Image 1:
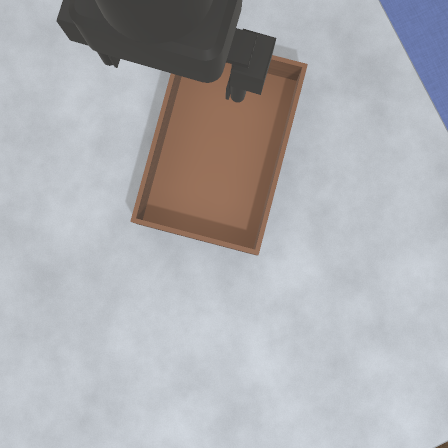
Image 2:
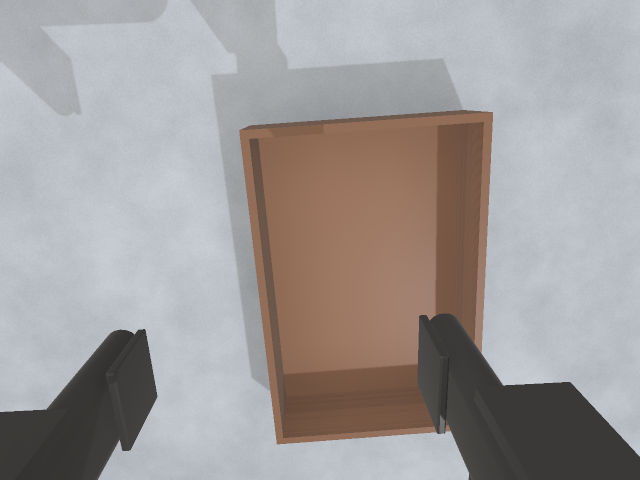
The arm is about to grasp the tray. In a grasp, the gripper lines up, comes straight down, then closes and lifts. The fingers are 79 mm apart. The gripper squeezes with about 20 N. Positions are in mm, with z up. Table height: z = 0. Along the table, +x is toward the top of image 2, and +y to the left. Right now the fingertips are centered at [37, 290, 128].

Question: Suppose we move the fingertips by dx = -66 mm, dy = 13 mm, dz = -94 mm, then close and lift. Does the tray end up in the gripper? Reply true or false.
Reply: true

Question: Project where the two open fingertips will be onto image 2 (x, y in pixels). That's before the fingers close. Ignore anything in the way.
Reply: [200, 371] and [345, 363]

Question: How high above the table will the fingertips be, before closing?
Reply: 34 mm

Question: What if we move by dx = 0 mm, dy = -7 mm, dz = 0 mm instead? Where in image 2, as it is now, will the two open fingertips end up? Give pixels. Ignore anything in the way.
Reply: [174, 362] and [439, 349]

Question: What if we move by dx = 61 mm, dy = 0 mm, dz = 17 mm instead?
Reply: [94, 165] and [454, 149]

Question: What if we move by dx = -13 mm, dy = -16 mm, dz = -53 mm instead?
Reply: [235, 317] and [423, 307]

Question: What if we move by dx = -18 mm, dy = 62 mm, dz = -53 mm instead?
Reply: [50, 330] and [239, 320]

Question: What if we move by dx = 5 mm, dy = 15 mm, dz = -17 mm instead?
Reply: [120, 320] and [361, 308]

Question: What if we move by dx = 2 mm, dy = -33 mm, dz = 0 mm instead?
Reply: [263, 355] and [527, 342]

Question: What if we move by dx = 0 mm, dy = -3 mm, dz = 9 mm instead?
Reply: [150, 381] and [434, 366]
